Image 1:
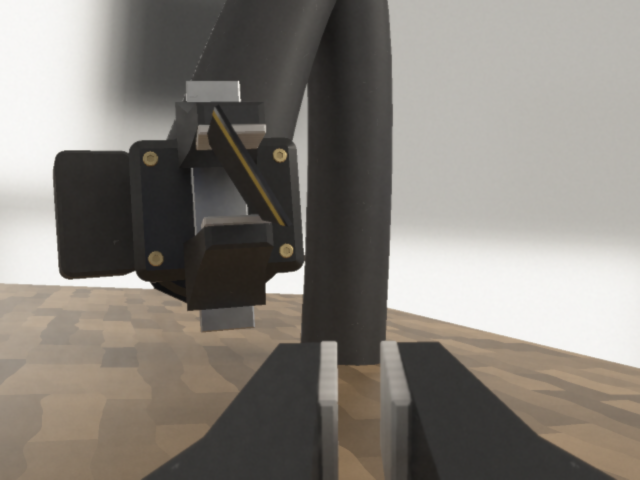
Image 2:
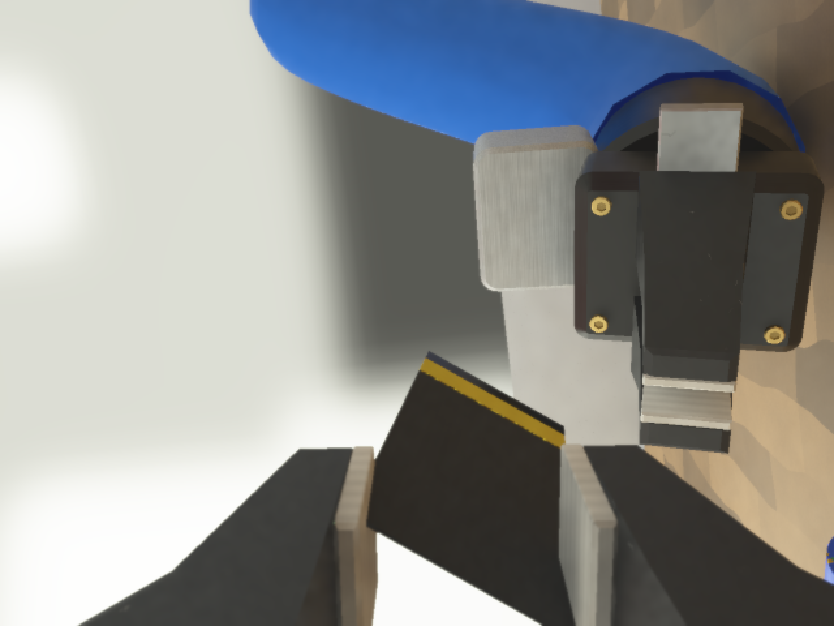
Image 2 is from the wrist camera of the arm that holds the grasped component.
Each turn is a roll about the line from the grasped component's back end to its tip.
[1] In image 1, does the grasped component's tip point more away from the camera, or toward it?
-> toward

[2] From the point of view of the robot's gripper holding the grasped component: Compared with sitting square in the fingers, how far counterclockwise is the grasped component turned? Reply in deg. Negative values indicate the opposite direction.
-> -29

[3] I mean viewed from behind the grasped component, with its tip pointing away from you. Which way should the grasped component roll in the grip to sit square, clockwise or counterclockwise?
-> counterclockwise

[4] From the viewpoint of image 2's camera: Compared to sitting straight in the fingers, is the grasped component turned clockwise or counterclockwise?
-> clockwise
